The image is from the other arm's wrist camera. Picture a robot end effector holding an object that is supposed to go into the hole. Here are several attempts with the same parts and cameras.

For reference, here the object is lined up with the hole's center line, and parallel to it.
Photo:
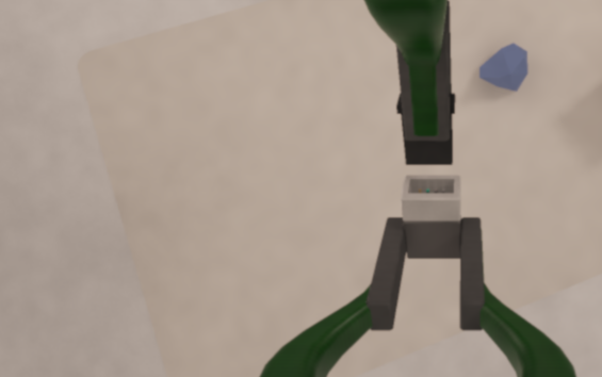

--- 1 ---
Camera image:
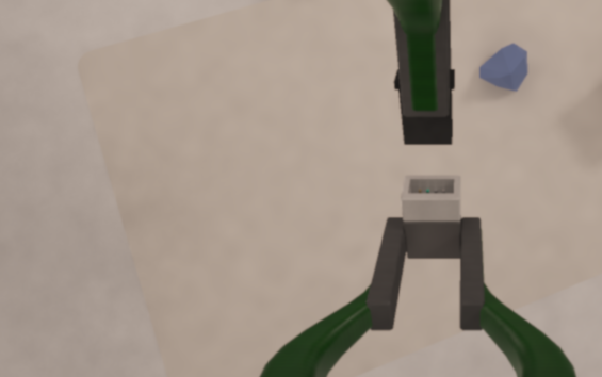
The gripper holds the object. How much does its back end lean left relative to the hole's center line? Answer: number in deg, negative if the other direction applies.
0

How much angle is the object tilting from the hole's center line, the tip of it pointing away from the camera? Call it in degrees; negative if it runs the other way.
0

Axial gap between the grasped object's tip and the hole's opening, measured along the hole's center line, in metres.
0.015 m

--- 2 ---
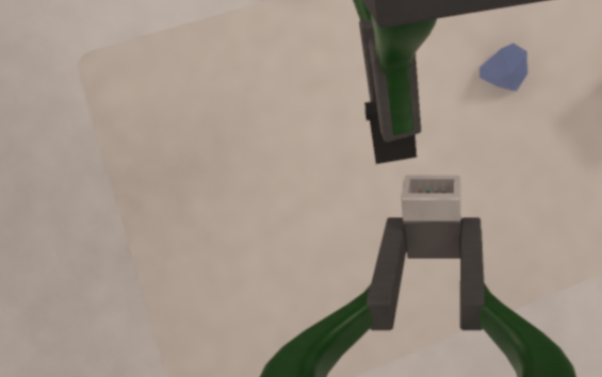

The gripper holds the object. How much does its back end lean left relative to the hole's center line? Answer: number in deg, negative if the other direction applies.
0

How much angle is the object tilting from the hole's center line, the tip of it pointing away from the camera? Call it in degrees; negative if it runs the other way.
2

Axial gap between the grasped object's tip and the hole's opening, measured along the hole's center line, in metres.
0.001 m

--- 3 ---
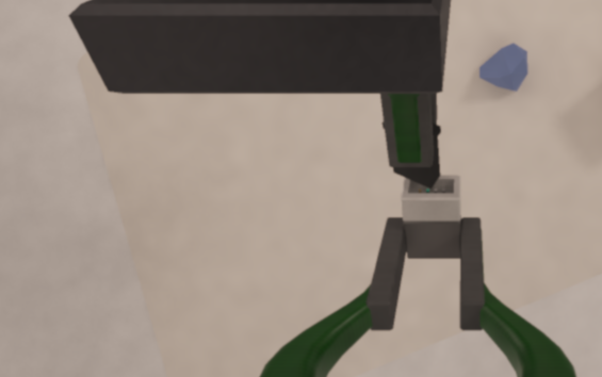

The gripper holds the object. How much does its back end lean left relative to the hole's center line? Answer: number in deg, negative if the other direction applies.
1

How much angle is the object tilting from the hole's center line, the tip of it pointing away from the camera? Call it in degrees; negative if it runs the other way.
6

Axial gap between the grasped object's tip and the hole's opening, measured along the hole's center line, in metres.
0.003 m
